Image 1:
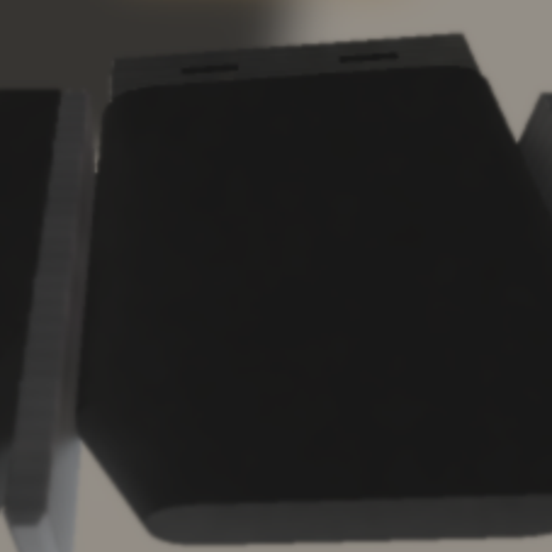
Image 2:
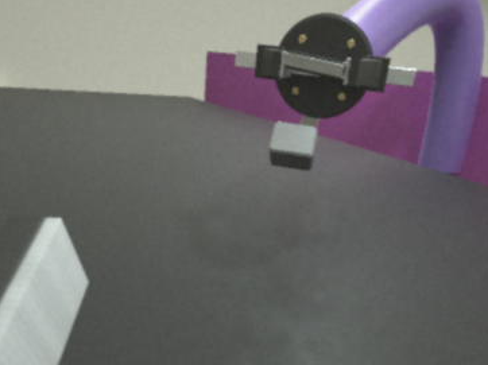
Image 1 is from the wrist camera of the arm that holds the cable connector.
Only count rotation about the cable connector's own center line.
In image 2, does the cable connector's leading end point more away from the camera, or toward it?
Toward
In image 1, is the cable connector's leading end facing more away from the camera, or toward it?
Away
